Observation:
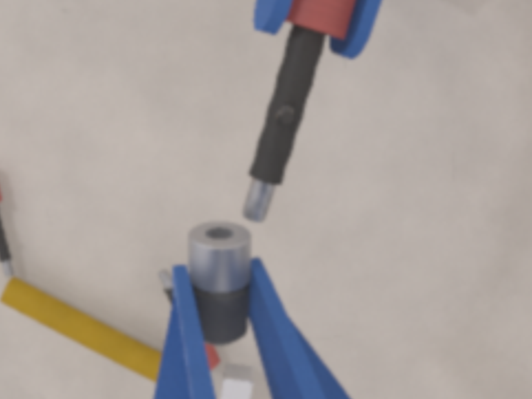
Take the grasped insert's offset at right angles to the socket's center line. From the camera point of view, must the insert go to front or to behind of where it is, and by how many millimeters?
To front, 4.8 mm

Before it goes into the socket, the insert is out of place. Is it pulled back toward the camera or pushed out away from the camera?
Pushed out

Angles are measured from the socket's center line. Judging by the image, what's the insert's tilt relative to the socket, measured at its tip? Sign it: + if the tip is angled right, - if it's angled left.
-15°

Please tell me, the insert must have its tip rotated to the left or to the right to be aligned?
To the right.

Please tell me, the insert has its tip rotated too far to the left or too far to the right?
Too far to the left.

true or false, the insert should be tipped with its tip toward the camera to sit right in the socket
false

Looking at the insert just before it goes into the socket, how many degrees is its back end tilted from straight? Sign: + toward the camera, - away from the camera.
-3°

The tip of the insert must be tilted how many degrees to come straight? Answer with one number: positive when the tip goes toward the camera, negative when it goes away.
-3°

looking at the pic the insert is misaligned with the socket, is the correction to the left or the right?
to the left

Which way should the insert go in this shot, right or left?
It should go left.

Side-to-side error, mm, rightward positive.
6.6 mm
